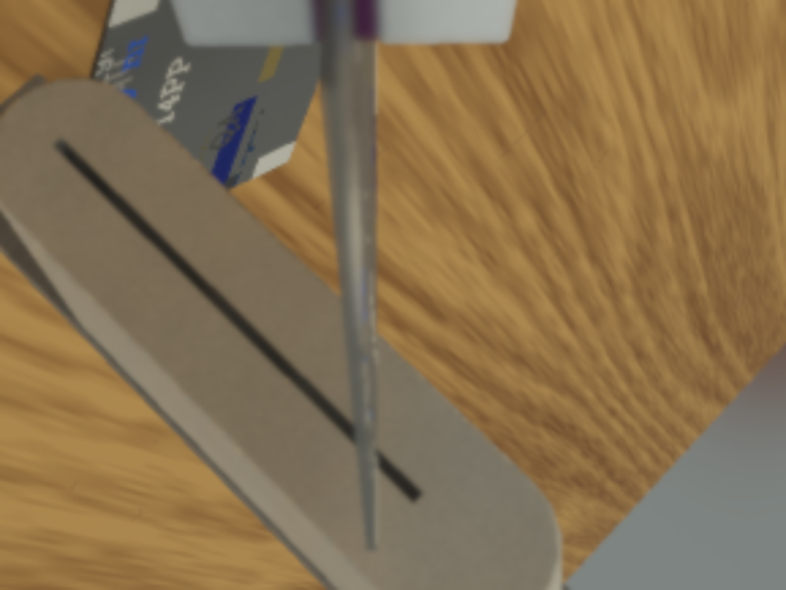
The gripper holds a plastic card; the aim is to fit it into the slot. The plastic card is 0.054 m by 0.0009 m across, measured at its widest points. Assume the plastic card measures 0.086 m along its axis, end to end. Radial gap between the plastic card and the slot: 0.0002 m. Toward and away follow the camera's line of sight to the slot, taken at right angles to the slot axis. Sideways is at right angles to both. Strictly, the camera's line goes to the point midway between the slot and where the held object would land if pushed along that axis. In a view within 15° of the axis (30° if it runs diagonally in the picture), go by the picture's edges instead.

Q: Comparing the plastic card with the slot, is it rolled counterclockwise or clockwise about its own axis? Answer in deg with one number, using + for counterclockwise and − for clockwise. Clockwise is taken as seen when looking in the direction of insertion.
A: -44
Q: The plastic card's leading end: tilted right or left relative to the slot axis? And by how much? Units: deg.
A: Left, 5 degrees
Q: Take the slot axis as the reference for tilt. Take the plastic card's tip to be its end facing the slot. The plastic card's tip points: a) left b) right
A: a
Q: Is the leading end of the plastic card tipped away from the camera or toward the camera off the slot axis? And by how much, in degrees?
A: Toward, 1 degree
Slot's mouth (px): (228, 311)
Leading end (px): (371, 282)
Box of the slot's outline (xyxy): [58, 143, 415, 495]
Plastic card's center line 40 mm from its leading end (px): (359, 79)
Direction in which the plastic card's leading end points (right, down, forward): [-0.01, 0.44, 0.90]
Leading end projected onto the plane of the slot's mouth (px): (374, 294)
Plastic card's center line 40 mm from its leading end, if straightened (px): (324, 99)
